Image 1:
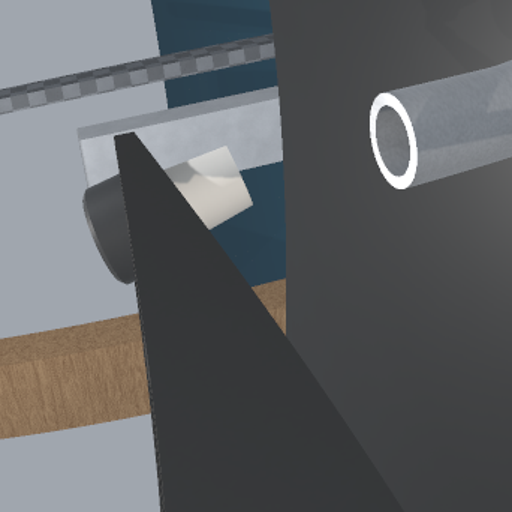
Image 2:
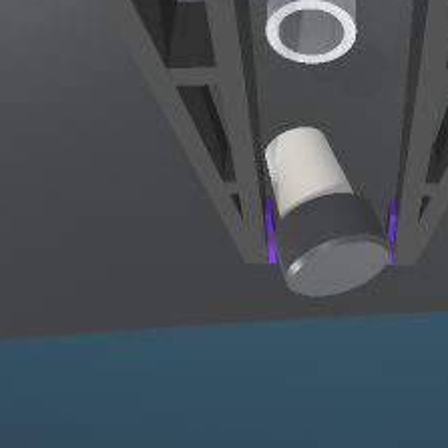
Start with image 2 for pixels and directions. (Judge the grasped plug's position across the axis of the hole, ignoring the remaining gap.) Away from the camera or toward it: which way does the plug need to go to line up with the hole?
away
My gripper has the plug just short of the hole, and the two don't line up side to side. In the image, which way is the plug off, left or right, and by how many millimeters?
Left, 3 mm
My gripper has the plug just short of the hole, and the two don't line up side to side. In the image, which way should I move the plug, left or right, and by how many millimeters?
Right, 3 mm
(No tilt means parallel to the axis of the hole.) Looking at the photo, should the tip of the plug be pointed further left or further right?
It should be pointed further right.
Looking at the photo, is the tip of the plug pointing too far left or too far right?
It's pointing too far left.
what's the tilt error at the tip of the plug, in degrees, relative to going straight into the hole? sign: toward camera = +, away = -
+2°
